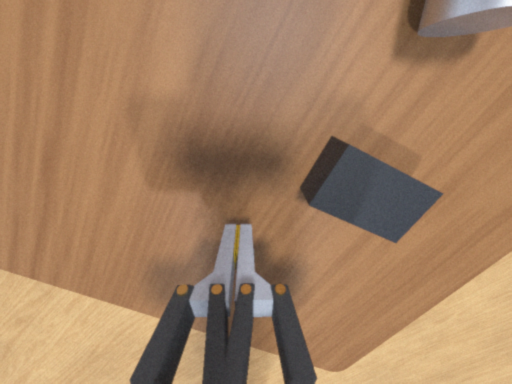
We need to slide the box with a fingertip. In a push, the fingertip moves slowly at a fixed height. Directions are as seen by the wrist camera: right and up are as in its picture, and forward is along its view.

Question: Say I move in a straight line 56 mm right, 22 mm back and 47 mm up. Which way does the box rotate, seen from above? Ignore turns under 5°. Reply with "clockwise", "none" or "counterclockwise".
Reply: clockwise
